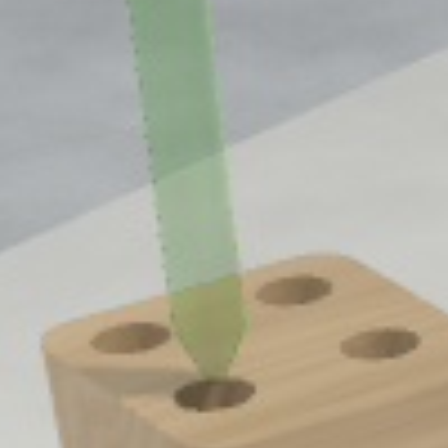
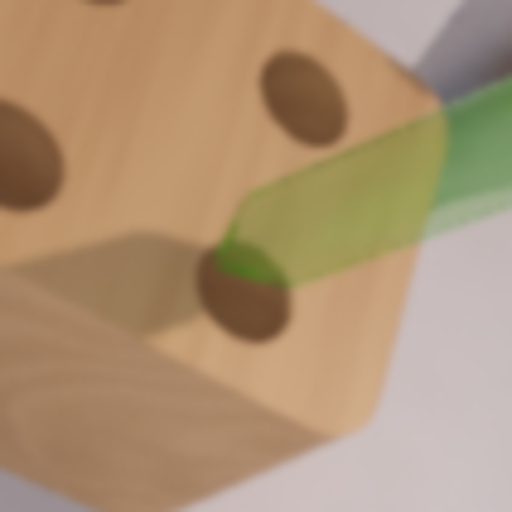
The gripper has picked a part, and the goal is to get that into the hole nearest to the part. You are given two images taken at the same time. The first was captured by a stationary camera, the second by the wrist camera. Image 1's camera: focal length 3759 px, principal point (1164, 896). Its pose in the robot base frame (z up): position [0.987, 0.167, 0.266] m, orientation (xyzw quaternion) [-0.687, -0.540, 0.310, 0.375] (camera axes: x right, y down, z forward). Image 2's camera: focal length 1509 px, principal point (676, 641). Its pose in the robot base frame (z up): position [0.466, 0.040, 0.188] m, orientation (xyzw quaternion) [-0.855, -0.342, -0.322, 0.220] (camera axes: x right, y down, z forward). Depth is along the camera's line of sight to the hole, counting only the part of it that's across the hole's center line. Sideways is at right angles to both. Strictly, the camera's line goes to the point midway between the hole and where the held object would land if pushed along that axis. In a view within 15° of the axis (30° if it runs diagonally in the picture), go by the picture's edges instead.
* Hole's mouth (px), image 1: (214, 394)
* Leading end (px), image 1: (216, 380)
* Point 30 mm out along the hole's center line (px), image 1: (180, 194)
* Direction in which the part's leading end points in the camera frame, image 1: [-0.05, 0.78, 0.62]
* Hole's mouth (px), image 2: (245, 291)
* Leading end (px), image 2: (224, 259)
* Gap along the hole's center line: 0 mm
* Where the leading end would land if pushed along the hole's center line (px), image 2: (222, 260)
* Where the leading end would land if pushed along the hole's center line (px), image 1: (216, 383)
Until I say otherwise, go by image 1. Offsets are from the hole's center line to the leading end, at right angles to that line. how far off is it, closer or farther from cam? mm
farther, 4 mm
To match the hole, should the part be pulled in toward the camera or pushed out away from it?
Pulled in
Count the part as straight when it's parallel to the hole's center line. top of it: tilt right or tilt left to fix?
left
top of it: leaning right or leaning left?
right
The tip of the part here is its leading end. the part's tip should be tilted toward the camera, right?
yes
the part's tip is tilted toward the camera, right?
no
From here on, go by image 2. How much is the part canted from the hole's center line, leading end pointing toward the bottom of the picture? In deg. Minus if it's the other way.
-7
